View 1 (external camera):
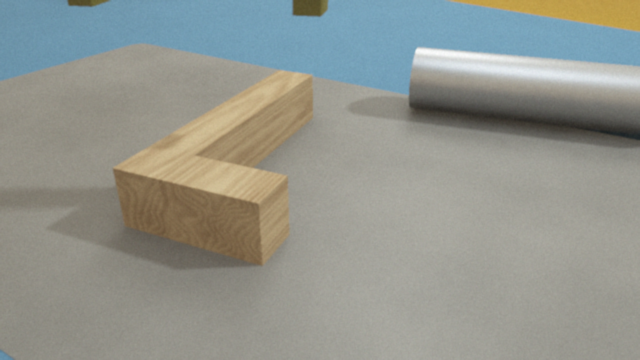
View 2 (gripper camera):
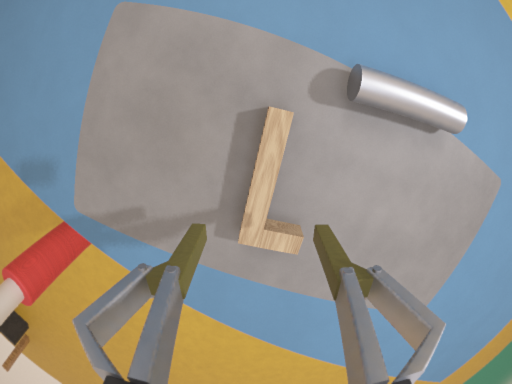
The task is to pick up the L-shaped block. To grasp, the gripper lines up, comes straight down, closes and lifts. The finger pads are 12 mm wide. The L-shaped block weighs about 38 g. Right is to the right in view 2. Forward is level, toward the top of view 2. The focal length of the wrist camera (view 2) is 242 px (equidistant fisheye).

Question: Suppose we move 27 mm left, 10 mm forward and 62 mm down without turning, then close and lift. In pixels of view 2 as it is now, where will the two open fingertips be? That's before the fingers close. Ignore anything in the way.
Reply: (190, 187) and (269, 187)

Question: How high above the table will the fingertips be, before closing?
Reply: 5 mm

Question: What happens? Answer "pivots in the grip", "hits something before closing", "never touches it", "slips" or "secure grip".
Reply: hits something before closing
